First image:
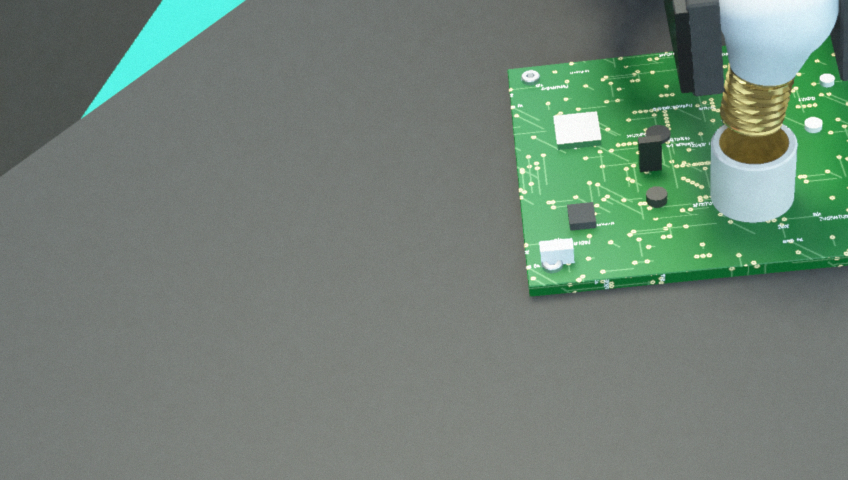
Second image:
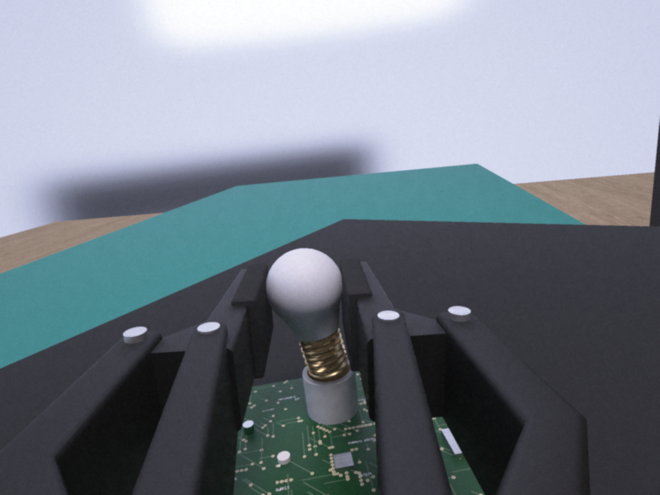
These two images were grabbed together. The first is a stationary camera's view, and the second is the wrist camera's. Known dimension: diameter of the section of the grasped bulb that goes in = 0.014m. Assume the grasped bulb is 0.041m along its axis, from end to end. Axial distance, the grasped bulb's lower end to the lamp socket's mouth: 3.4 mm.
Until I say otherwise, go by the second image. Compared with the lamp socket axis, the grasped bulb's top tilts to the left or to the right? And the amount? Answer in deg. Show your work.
Leading end at (328, 367)
30 mm back along its center line: (304, 284)
If it were straight, that would be at (317, 281)
The difference has a component of 14.2 px to the left
At about 3.22 px/mm, that's 14.2 / 3.22 = 4.4 mm
Its top leans asin(4.4 / 30) = 8° that way, so its leading end points to the right
So: left, 8°

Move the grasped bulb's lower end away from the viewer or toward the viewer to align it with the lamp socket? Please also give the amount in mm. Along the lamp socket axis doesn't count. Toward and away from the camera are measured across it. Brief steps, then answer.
The second image: leading end at (328, 367), lamp socket at (328, 369)
The first image: leading end at (751, 117), lamp socket at (754, 142)
Let g be the gap along the axis, d the offset away from the second image's camera, and s the offset to the right in the second image
s ≈ 0.2 mm
In the second image it looks 0.7 mm out along the axis: 0.85 g + 0.52 d = 0.7
In the first image it looks 5.2 mm out along the axis: 0.77 g - 0.63 d - 0.1 s = 5.2
Solving: g = 3.4 mm, d = -4.2 mm
So: away, 4.2 mm

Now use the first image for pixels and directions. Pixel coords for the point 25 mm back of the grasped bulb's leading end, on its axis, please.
(773, 20)

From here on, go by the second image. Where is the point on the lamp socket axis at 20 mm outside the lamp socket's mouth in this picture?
(321, 315)

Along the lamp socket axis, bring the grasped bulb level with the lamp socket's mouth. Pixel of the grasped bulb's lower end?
(329, 376)

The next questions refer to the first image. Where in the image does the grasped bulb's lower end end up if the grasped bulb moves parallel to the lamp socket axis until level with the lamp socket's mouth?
(750, 130)
